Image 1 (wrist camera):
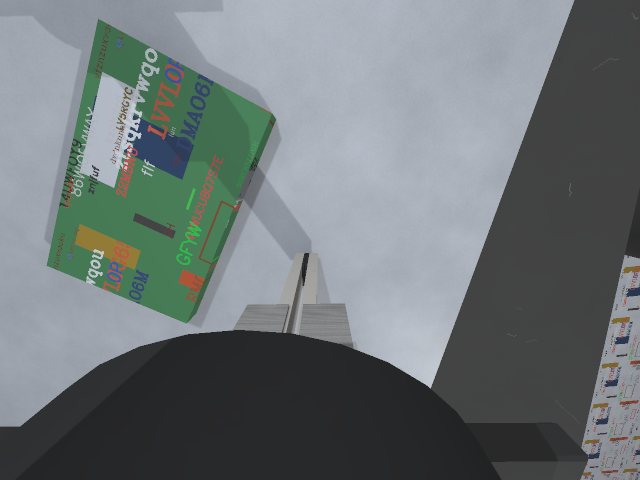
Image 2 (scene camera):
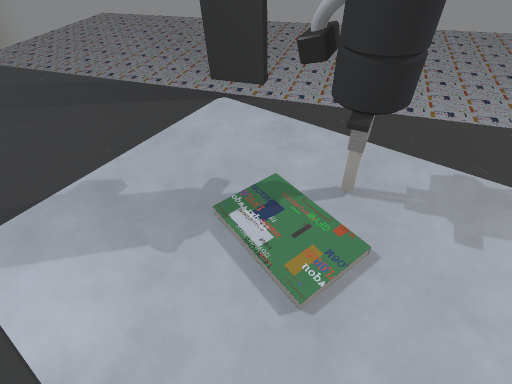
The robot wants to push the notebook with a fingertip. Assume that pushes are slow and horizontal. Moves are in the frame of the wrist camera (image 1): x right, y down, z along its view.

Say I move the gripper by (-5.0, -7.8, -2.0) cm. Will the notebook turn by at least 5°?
Yes.
